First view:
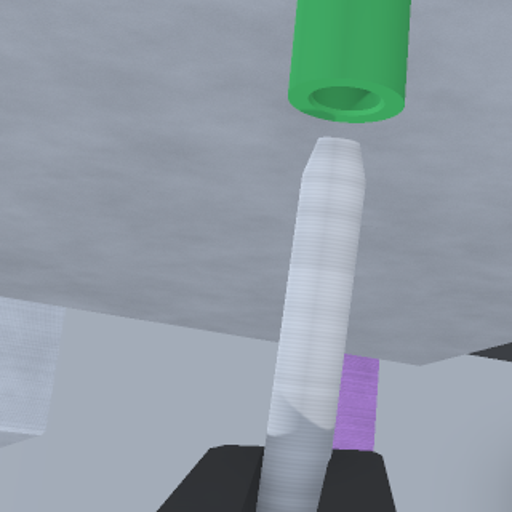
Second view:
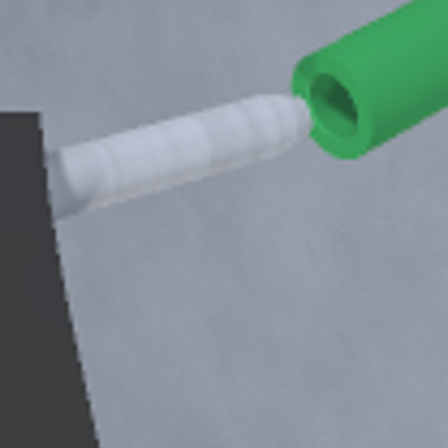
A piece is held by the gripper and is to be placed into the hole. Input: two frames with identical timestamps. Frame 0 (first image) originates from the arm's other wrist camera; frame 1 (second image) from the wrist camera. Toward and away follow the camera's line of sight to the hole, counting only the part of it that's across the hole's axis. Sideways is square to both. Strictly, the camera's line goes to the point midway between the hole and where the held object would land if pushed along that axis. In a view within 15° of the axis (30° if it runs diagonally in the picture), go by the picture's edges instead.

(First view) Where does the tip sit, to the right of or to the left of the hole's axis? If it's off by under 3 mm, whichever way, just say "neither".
neither
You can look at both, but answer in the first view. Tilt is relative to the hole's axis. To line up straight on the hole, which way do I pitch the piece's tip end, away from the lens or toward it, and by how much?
Away from the lens, 11°
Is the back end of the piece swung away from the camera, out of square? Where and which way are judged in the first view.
Yes
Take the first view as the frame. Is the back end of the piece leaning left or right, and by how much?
Left, 3°
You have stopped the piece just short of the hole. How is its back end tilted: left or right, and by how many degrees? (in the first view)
Left, 3°
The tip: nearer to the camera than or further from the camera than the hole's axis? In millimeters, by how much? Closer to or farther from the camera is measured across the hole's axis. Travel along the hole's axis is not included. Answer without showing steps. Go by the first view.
0.5 mm further
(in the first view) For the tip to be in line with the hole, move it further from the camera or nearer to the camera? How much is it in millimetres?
0.5 mm nearer
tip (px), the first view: [339, 141]
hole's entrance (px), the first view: [346, 101]
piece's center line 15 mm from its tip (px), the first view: [315, 319]
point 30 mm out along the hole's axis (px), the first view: [317, 464]
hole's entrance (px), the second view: [331, 107]
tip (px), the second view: [300, 116]
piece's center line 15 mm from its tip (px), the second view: [153, 157]
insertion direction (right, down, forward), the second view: [0.73, -0.25, 0.63]
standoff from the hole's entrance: 3.5 mm
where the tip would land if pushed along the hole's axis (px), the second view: [327, 101]
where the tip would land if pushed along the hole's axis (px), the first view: [342, 103]
